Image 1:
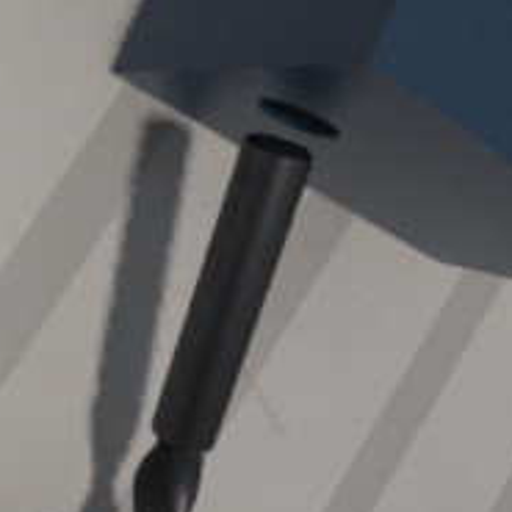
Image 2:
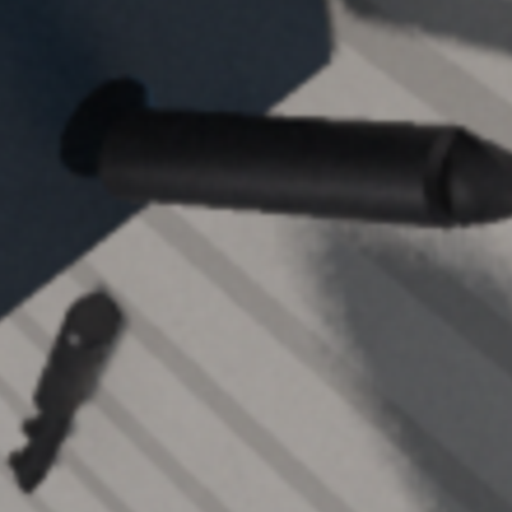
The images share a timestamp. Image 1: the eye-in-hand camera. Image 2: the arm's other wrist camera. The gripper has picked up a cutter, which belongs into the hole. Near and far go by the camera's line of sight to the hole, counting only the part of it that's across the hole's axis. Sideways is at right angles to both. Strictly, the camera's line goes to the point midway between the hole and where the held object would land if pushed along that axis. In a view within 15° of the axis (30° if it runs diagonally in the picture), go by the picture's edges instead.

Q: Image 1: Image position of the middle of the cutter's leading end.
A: [280, 141]

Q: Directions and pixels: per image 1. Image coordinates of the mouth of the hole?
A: [297, 119]

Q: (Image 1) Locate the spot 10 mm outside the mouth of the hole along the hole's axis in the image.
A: [250, 226]

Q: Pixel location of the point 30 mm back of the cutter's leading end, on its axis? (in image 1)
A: [177, 448]

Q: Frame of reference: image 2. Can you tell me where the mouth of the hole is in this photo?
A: [108, 127]

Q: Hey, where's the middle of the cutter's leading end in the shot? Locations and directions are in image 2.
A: [128, 153]

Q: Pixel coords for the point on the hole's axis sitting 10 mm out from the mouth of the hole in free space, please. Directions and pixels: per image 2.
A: [196, 189]

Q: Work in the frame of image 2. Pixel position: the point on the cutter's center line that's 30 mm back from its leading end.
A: [475, 178]

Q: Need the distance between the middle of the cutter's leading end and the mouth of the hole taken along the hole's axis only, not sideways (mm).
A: 2 mm

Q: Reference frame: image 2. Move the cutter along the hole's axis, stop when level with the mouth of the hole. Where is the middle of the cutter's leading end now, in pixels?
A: [106, 138]

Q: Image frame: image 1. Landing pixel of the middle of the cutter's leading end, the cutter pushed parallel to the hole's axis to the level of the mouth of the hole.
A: [292, 115]

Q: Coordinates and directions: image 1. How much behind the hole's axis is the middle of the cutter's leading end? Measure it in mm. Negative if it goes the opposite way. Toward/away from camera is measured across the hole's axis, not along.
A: -1

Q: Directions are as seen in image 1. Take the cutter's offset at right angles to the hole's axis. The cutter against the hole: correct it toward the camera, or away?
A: away

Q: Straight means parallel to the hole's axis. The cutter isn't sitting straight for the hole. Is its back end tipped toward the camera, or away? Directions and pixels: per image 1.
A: Away

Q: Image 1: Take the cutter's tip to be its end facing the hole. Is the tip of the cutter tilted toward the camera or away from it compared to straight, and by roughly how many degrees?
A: Toward the camera, 20°

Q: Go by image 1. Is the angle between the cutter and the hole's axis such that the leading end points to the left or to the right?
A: Left

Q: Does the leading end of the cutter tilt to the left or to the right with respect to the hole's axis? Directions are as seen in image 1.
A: Left
